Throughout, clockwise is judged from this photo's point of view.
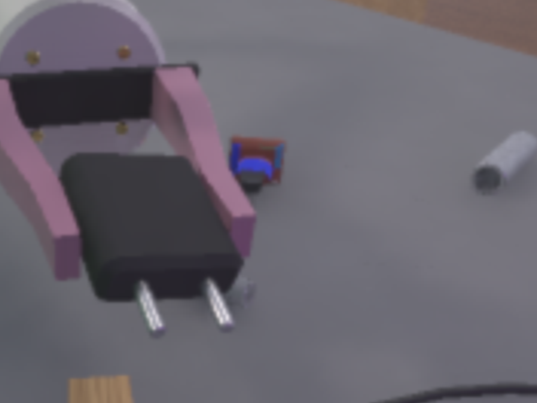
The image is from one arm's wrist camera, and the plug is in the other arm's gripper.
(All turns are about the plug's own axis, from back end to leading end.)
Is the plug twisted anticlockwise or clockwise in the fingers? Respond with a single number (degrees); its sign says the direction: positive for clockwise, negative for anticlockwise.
10

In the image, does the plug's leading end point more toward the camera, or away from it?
Toward
